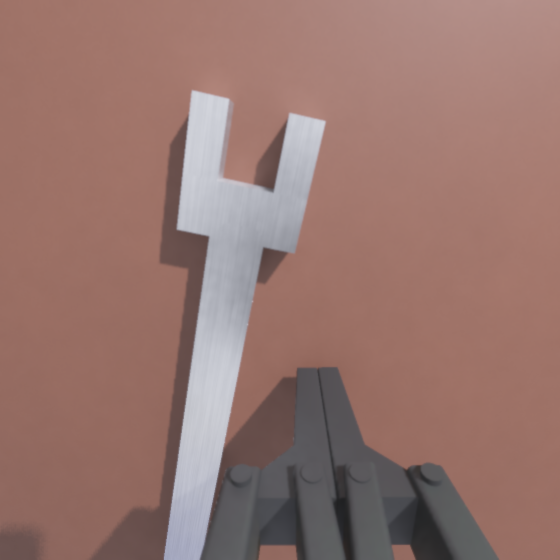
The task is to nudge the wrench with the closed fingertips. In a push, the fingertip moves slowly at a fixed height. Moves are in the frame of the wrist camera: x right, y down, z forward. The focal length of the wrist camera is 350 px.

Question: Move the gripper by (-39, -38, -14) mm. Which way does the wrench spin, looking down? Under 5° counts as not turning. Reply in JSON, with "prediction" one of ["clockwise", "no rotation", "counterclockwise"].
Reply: {"prediction": "counterclockwise"}
